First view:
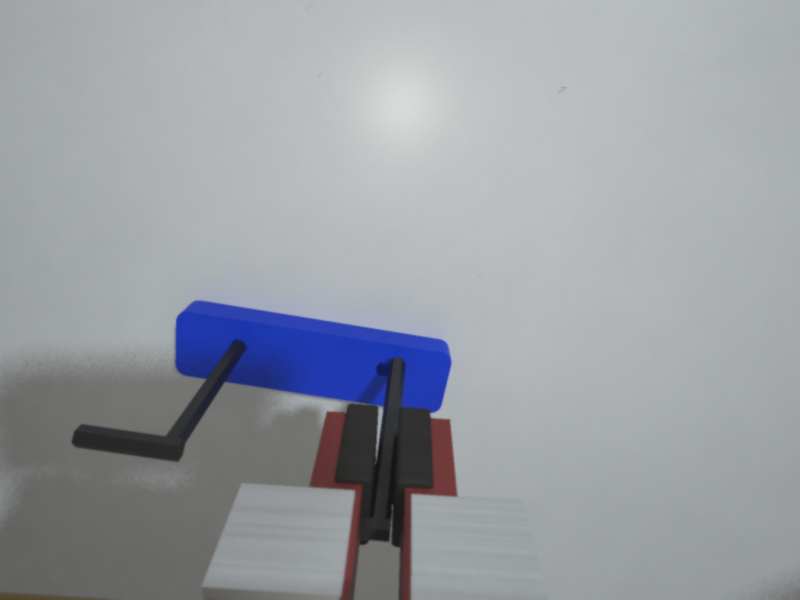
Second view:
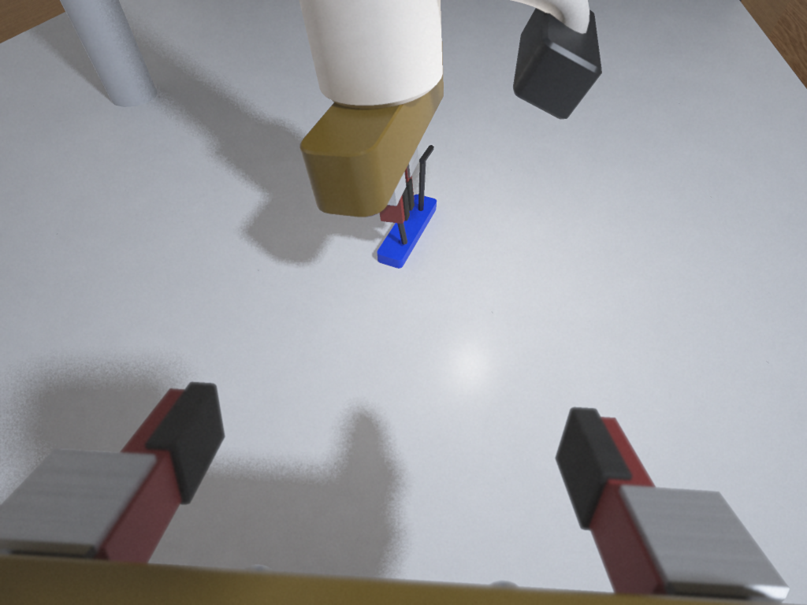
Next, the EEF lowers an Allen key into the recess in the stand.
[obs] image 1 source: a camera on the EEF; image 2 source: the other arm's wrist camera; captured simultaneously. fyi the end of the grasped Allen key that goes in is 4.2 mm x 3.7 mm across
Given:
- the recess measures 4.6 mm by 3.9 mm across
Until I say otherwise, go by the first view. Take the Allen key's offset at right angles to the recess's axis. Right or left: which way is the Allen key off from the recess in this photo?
It's off to the right.
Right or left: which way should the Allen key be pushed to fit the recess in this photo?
It should be pushed to the left.
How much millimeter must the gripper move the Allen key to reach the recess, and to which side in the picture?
3.7 mm to the left
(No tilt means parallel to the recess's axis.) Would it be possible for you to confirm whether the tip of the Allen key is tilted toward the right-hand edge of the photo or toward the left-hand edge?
It is tilted toward the right-hand edge.
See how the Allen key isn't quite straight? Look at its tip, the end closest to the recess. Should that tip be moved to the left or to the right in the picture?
Left
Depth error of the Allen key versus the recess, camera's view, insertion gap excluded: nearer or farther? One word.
nearer
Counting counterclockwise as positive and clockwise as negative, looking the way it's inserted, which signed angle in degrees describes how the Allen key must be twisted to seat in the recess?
-6.2°
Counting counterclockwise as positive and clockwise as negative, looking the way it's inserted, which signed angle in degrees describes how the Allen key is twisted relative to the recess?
6.2°
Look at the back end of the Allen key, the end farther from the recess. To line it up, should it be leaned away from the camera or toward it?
Toward it
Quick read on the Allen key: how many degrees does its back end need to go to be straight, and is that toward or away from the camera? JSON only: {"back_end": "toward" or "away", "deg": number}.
{"back_end": "toward", "deg": 11.7}
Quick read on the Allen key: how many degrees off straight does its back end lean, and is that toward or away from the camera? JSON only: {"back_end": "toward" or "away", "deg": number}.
{"back_end": "away", "deg": 11.7}
